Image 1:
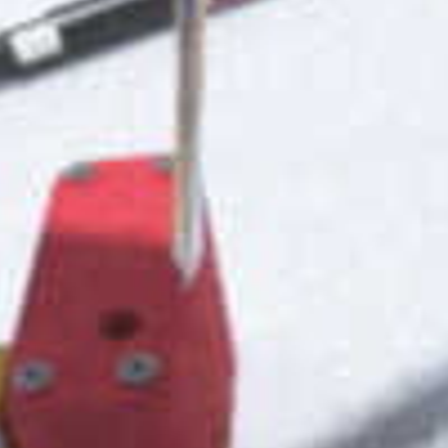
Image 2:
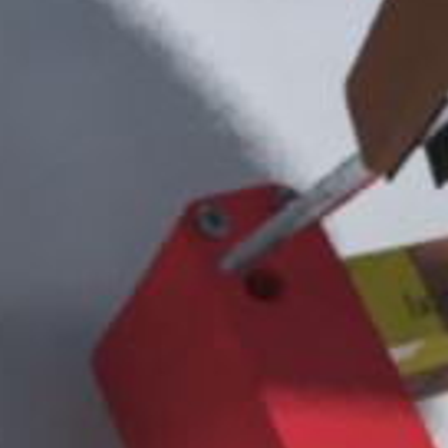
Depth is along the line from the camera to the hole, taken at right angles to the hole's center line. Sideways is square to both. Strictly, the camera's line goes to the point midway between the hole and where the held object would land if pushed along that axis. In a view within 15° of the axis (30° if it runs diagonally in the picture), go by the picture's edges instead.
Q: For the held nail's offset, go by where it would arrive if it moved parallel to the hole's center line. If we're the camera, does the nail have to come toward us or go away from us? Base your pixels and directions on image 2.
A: away from us
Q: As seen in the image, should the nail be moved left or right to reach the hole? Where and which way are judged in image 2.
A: Right
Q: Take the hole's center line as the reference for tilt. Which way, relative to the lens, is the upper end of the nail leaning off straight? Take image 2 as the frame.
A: Toward the lens
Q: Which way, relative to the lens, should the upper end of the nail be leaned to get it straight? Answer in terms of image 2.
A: Away from the lens
